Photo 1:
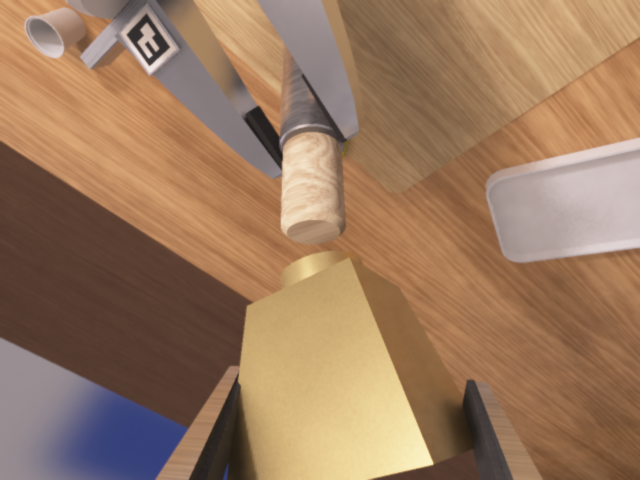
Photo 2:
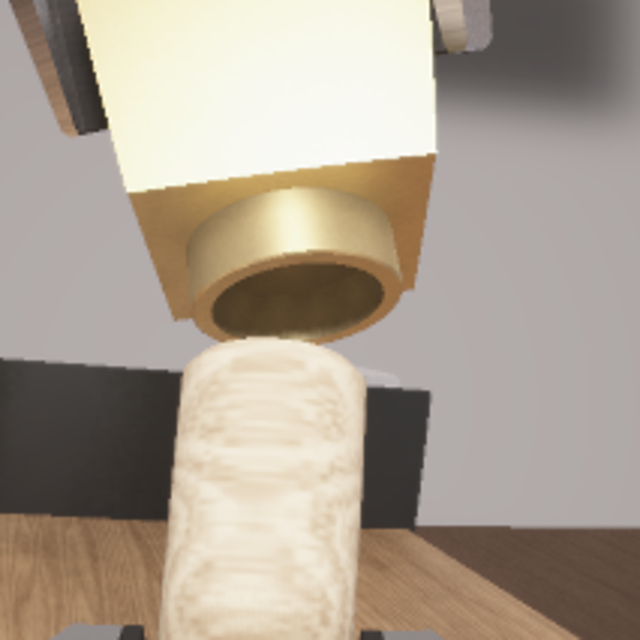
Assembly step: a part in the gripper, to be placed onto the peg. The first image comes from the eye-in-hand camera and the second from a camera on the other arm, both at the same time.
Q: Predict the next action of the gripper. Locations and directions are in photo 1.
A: Tilt the part's tail end 10.9° left and 3.0° away from the camera, pivoting on its leading end. Shift the part 2 mm left and 7 mm toward the camera. Then slide it straight on.
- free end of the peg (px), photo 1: (313, 232)
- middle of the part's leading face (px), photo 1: (321, 270)
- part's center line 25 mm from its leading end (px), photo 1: (338, 343)
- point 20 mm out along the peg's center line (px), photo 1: (314, 289)
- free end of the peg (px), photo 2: (275, 364)
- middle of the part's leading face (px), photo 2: (297, 306)
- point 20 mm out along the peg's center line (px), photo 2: (285, 217)
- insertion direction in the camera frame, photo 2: [-0.07, 0.95, -0.29]
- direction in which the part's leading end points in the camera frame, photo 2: [0.11, 0.93, -0.36]
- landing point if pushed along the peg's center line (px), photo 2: (293, 384)
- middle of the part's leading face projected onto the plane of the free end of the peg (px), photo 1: (320, 242)
